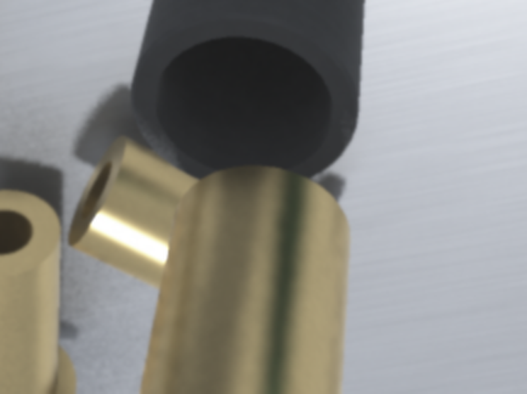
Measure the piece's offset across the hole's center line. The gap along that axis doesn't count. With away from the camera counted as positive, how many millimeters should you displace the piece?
-7.4 mm
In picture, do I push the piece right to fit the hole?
No
